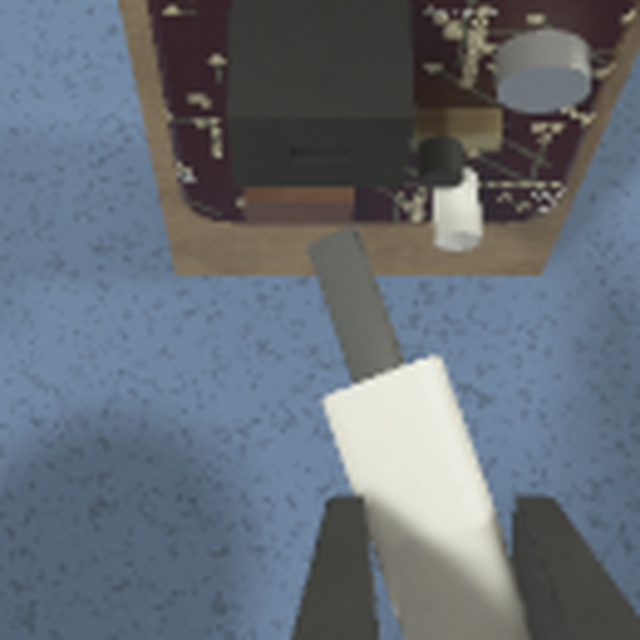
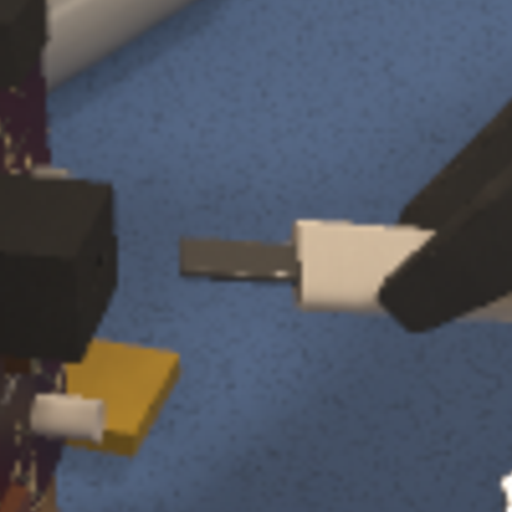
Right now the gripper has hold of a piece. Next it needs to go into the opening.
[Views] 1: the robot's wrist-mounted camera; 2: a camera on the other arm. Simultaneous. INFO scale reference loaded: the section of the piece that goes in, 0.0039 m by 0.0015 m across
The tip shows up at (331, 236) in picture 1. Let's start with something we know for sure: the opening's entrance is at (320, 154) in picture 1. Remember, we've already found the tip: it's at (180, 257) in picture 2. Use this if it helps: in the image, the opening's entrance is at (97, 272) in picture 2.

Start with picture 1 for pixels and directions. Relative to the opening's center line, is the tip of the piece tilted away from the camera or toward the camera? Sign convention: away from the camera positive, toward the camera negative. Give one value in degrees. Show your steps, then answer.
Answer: If it were straight, the piece would be seen about 66° from end-on
It's seen about 77° from end-on
Its tail end leans 77 - 66 = 11° away from the camera, so its tip points toward the camera
So: -11
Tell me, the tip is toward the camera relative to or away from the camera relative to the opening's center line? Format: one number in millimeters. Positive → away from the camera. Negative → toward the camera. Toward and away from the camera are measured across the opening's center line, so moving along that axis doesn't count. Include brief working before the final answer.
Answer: Picture 1: tip at (331, 236), opening at (320, 154)
Picture 2: tip at (180, 257), opening at (97, 272)
Let g be the gap along the axis, d the offset away from picture 1's camera, and s the offset to the right in picture 1
s ≈ 0.8 mm
In picture 1 it looks 5.9 mm out along the axis: 0.89 g + 0.46 d = 5.9
In picture 2 it looks -2.0 mm across the axis (down is positive): 0.82 d - 0.57 s = -2.0
Solving: g = 7.6 mm, d = -1.9 mm
So: -1.9
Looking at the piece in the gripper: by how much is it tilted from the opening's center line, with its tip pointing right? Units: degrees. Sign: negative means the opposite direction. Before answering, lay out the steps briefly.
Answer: Tip at (331, 236)
20 mm back along its center line: (427, 511)
If it were straight, that would be at (335, 520)
The difference has a component of 93.8 px right
At about 15.19 px/mm, that's 93.8 / 15.19 = 6.2 mm
Its tail end leans asin(6.2 / 20) = 18° that way, so its tip points left
So: -18
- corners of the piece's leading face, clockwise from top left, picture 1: (304, 245), (352, 225), (359, 227), (311, 247)
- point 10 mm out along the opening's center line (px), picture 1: (321, 277)
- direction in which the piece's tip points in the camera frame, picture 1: [-0.31, -0.90, 0.29]
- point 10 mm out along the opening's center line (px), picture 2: (205, 282)
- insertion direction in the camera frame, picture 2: [-0.98, -0.09, 0.19]
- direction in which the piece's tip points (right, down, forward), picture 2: [-0.98, -0.06, -0.16]
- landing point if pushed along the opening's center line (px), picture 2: (98, 249)
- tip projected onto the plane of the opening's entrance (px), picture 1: (330, 142)
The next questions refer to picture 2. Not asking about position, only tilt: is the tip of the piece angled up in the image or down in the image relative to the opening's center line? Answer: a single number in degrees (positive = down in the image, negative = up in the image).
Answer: +2
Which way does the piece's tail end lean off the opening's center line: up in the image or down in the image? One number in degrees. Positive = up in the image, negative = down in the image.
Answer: +2
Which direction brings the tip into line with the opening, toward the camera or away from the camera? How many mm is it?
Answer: away, 0.4 mm
